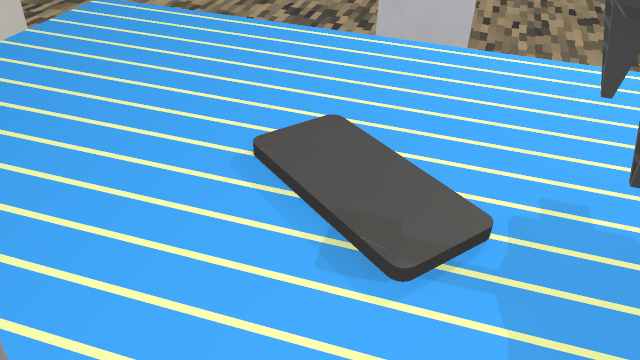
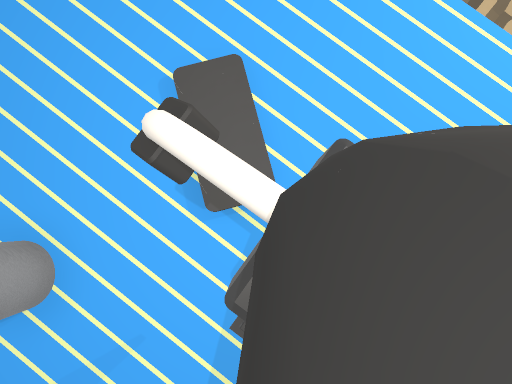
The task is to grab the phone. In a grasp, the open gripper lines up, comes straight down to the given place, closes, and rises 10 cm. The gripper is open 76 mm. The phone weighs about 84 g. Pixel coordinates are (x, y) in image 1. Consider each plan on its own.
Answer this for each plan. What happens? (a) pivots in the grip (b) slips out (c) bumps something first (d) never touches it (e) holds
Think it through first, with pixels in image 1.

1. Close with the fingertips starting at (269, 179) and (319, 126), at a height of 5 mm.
Way in: a finger hits the phone at (323, 121).
Answer: c

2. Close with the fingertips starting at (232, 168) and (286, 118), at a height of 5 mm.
Way in: clear.
The fingers overlap it by 4 mm from their tips.
They meet a corner or a slope.
That's too steep for friction to hold.
Answer: b
